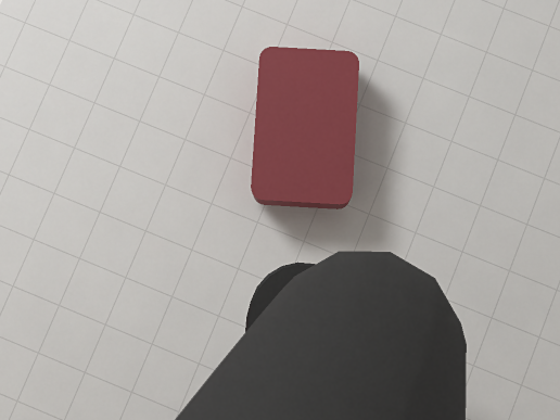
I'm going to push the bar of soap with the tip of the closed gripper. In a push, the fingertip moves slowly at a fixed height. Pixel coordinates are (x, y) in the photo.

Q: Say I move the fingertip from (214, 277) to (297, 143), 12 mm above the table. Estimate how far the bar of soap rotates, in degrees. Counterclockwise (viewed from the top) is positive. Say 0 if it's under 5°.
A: 0
